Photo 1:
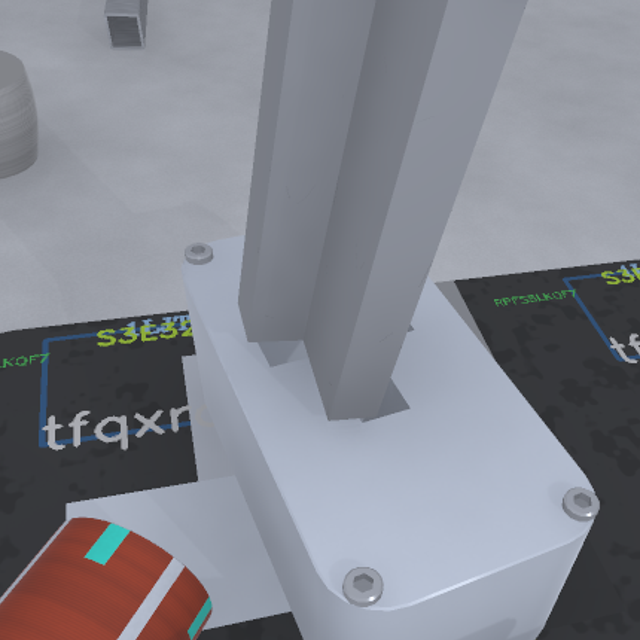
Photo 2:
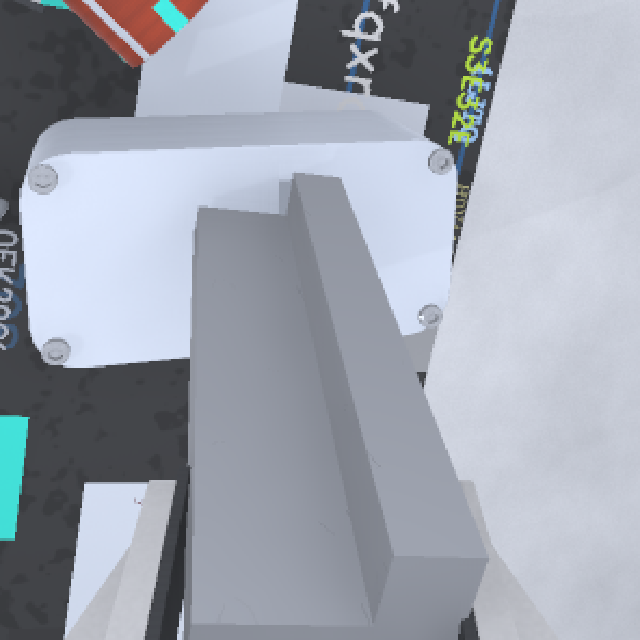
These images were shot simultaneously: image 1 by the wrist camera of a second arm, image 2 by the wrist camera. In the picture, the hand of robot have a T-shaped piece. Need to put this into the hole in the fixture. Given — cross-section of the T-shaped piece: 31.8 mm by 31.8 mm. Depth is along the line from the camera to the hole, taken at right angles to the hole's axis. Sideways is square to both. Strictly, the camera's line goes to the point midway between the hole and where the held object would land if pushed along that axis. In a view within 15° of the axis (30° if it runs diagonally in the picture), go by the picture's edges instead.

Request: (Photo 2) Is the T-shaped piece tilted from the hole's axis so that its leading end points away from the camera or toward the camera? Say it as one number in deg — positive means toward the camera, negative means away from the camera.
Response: 4
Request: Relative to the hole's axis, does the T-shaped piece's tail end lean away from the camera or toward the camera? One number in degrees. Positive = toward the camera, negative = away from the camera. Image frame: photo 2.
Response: -4
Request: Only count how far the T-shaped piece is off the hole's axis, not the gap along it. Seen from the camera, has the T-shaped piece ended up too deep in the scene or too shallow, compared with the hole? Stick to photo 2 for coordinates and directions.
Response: Too shallow
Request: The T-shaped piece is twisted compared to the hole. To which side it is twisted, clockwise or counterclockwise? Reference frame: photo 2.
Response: Clockwise
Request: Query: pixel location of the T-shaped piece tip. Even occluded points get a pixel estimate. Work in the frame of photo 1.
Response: (331, 356)
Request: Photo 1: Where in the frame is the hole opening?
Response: (353, 361)
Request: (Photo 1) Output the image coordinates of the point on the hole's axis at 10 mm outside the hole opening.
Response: (354, 323)
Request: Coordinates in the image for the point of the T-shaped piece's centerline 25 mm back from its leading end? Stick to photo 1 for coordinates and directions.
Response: (357, 258)
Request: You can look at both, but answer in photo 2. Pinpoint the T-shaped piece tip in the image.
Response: (262, 231)
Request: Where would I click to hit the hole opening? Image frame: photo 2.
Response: (260, 245)
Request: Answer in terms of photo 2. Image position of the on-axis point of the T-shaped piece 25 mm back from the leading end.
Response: (270, 285)
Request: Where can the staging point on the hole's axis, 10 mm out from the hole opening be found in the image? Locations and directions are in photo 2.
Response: (269, 260)
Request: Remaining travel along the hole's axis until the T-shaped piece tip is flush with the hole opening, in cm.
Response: 0.31 cm
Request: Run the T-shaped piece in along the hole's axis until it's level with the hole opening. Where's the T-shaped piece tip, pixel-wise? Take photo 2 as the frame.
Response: (260, 227)
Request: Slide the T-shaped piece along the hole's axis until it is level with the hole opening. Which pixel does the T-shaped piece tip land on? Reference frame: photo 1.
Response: (331, 368)
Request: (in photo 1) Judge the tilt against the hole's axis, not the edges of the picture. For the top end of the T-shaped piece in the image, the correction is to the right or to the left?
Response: left
